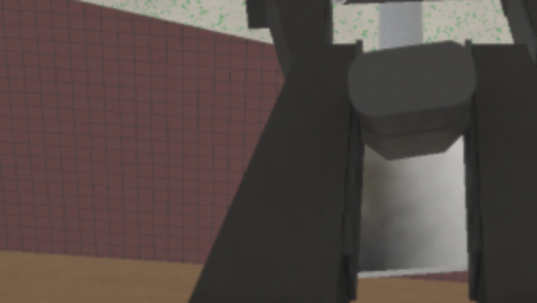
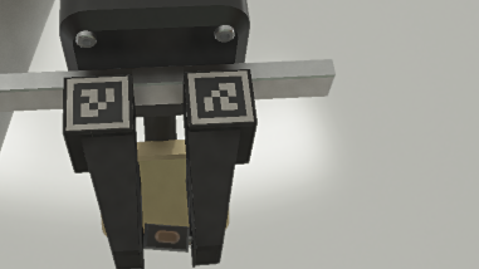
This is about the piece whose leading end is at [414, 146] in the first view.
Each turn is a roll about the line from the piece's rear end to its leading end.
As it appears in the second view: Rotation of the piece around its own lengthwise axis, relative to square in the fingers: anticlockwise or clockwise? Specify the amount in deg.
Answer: 8° clockwise
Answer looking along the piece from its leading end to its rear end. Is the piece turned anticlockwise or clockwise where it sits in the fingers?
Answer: Clockwise
